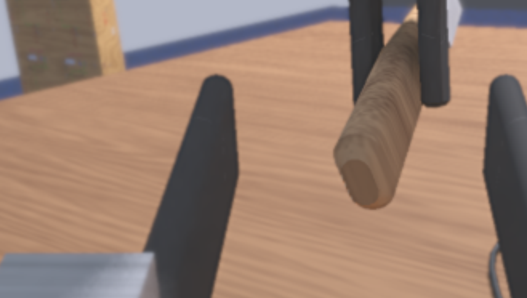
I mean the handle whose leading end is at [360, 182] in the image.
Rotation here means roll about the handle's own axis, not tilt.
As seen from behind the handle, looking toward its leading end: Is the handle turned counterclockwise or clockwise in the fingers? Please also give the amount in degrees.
clockwise, 15°
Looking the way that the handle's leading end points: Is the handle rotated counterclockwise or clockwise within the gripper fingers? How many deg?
clockwise, 15°
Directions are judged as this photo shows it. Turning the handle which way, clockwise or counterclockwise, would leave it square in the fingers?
clockwise
